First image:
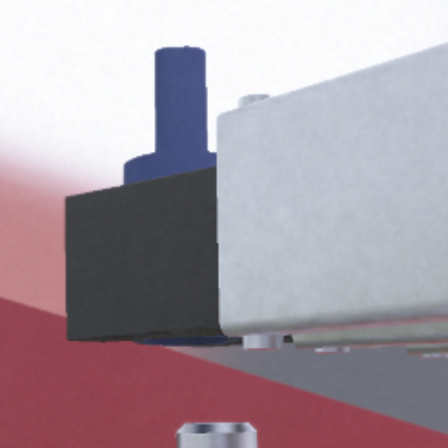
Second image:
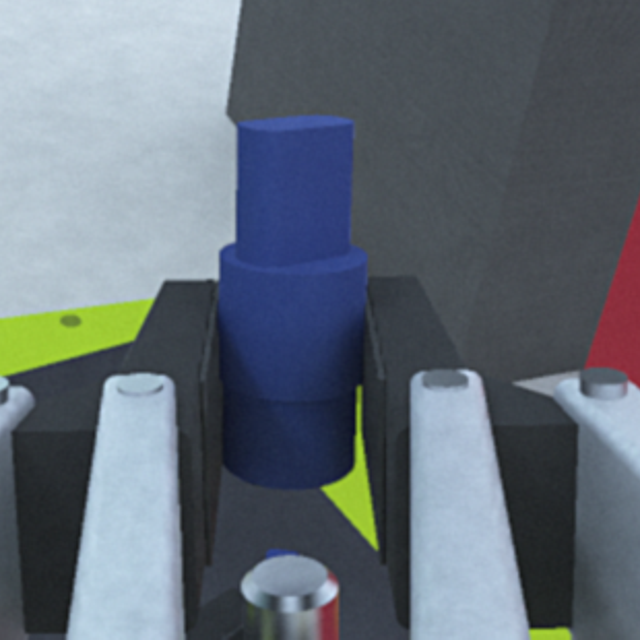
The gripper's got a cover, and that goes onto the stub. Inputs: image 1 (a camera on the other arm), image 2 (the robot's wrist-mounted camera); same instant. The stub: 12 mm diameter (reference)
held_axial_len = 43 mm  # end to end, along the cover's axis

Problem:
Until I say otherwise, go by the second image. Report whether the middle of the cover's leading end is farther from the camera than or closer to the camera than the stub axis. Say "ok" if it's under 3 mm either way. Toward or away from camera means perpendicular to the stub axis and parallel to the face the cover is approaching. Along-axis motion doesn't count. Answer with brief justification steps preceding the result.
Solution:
The second image: leading end at [288, 461], stub at [289, 575]
The first image: leading end at [185, 340], stub at [216, 423]
Let g be the gap along the axis, d the offset away from the second image's camera, and s the offset to the right in the second image
s ≈ 0.2 mm
In the second image it looks 13.6 mm out along the axis: 0.86 g + 0.51 d = 13.6
In the first image it looks -4.4 mm across the axis (right is positive): -0.81 d + 0.59 s = -4.4
Solving: g = 12.5 mm, d = 5.6 mm
So: farther
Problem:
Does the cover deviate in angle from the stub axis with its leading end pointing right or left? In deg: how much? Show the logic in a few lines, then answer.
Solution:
Leading end at [288, 461]
30 mm back along its center line: [293, 230]
If it were straight, that would be at [283, 232]
The difference has a component of 9.8 px right
At about 8.22 px/mm, that's 9.8 / 8.22 = 1.2 mm
Its tail end leans asin(1.2 / 30) = 2° that way, so its leading end points left
So: left, 2°
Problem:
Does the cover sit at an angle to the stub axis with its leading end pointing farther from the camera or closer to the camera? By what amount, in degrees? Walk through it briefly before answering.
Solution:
If it were straight, the cover would be seen about 64° from end-on
It's seen about 66° from end-on
Its tail end leans 66 - 64 = 2° farther from the camera, so its leading end points closer to the camera
So: closer, 2°
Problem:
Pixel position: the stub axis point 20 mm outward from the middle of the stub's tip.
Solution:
[286, 424]
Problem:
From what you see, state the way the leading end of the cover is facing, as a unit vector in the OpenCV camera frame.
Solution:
[-0.02, 0.98, 0.17]
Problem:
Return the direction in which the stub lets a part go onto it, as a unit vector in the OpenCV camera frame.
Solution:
[0.02, 0.98, 0.20]
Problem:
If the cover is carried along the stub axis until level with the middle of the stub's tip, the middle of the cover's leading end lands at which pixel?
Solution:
[290, 552]
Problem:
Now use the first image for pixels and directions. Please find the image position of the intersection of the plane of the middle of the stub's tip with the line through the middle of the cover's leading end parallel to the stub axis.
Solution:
[187, 423]
